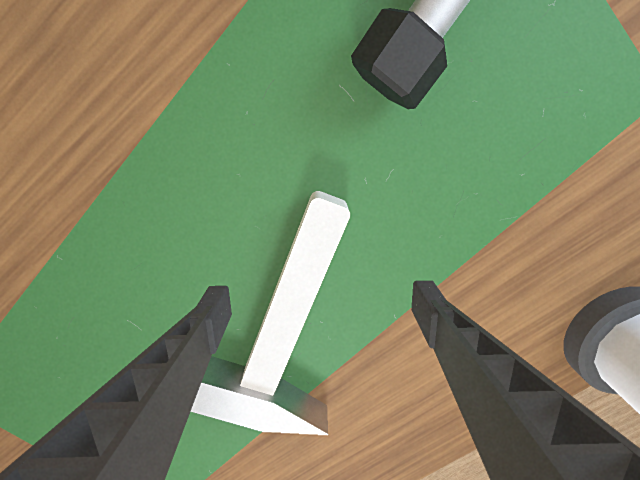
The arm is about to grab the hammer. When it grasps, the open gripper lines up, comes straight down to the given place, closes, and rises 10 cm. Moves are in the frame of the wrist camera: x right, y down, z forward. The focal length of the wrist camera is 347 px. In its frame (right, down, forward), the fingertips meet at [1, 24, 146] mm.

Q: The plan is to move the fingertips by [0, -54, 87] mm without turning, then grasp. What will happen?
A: It slips out of the fingers as they lift.

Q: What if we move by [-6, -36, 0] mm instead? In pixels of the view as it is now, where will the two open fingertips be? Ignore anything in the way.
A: [216, 214] and [398, 210]

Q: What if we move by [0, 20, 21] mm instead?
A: [241, 333] and [400, 329]

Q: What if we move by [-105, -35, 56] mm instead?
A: [73, 222] and [204, 219]

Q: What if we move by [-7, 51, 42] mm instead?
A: [237, 381] and [378, 378]
